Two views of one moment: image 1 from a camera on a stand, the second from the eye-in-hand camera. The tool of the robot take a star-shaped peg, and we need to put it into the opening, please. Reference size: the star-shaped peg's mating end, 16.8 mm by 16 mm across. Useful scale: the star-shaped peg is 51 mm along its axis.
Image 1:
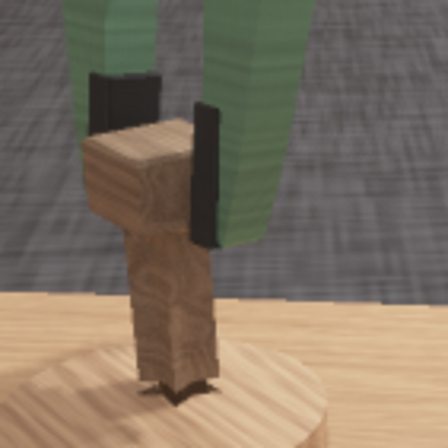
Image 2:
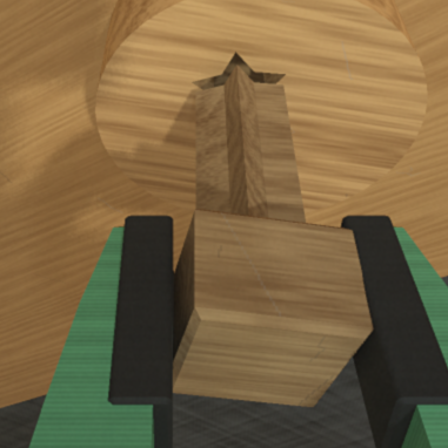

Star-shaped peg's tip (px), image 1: [180, 373]
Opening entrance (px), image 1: [180, 386]
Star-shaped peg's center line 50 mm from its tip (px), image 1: [160, 145]
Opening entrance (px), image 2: [239, 89]
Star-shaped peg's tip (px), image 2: [240, 98]
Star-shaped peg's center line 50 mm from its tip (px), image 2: [261, 356]
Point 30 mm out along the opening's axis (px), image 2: [249, 214]
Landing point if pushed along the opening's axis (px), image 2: [239, 88]
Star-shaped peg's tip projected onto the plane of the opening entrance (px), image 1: [181, 386]
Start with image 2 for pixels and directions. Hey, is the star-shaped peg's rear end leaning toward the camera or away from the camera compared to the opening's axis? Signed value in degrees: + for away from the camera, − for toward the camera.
-0.1
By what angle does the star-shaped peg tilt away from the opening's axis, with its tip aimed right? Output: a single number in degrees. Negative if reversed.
-0.1
